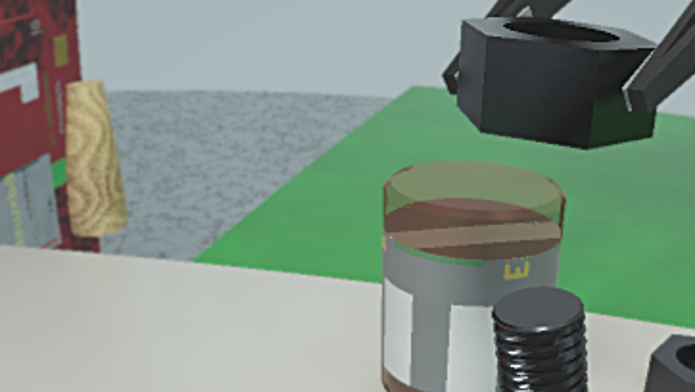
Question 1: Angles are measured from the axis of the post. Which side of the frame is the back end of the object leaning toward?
Right
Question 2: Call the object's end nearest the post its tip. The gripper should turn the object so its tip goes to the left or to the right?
So the tip goes to the right.
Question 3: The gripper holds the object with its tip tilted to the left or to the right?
The tip is tilted to the left.
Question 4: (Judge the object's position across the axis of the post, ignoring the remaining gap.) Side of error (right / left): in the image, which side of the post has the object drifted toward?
Right
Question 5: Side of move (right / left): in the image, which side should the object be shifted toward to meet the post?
Left
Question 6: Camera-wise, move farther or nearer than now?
Farther
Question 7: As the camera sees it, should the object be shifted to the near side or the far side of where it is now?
the far side
